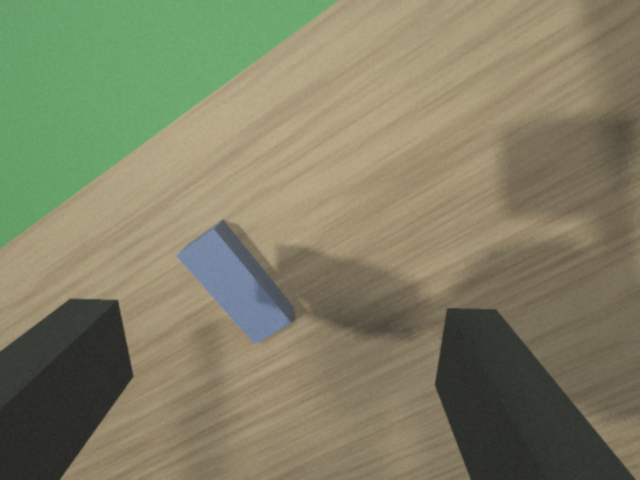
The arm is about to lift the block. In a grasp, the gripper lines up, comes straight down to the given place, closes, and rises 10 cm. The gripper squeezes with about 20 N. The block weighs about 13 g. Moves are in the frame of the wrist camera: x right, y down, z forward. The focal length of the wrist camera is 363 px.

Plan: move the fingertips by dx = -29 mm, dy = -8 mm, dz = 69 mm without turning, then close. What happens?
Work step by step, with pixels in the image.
Open fingertips: (144, 277) and (322, 281)
Their height above the table: 6 mm
Way in: clear.
The fingers overlap it by 7 mm from their tips.
Width at the pads: 30 mm
Once gripped, the pads press on it head-on.
Weight: about 13 g
Center of mass: (239, 283), 2 mm horizontally from the middle of where it's gripped
The pads can hold that.
Answer: It's held firmly, and lifts cleanly.
